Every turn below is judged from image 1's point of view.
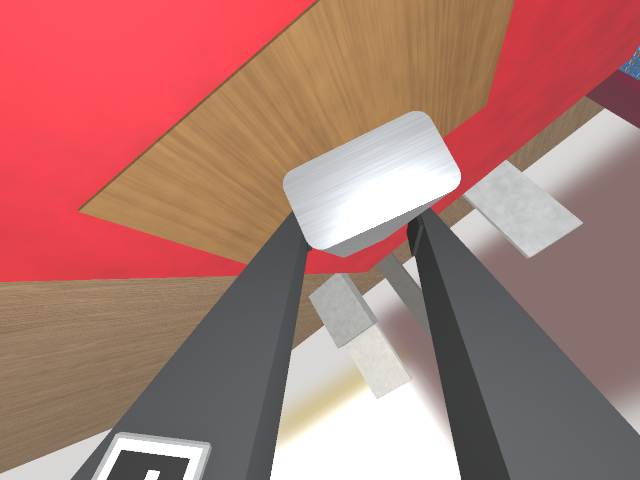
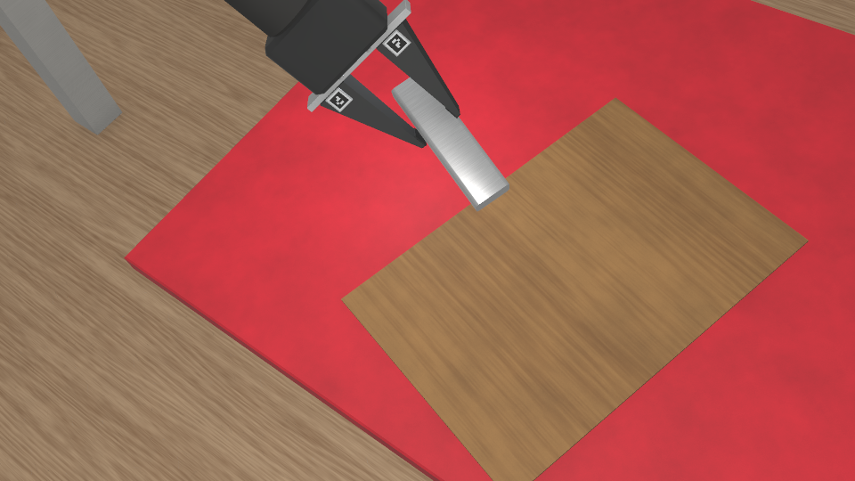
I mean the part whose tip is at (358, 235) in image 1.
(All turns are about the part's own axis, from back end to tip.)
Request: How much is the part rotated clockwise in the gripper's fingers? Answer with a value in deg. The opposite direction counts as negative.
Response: -27.2
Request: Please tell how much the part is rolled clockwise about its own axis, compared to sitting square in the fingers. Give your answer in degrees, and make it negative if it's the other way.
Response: -27.2
